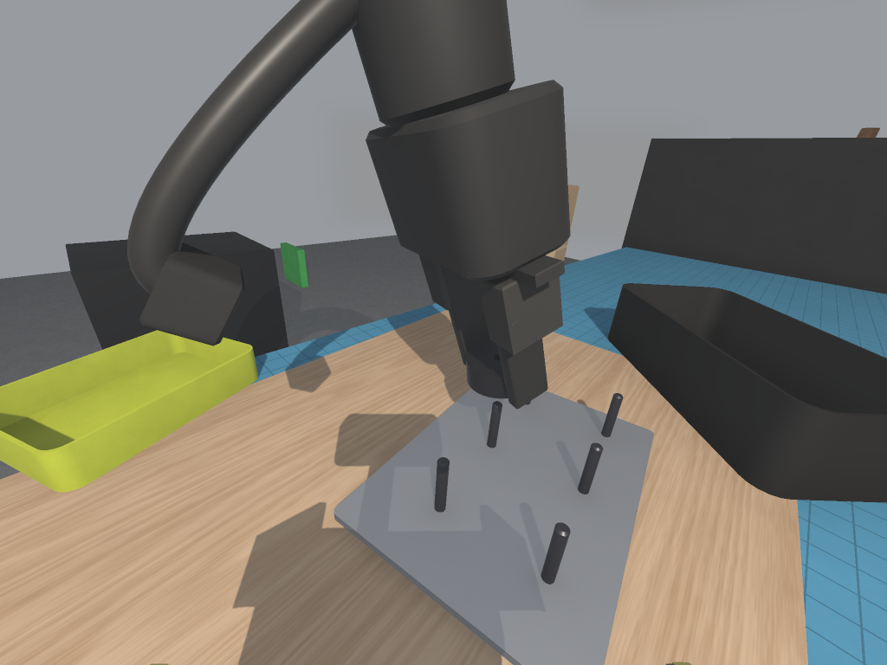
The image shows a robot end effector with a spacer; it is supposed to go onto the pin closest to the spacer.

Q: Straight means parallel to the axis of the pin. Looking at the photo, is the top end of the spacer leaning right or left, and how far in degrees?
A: Left, 6.4°
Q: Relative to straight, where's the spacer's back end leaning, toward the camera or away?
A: It's leaning toward the camera.
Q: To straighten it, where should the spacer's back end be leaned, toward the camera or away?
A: It should be leaned away from the camera.
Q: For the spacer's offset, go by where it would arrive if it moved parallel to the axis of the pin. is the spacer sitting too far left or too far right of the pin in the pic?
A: too far left
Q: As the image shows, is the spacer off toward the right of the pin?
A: No
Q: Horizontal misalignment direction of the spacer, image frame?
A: left
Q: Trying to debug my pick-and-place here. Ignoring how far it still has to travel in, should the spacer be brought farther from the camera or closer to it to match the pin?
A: Farther
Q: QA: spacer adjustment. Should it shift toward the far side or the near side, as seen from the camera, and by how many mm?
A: Far side, 2.9 mm
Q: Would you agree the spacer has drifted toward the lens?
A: Yes
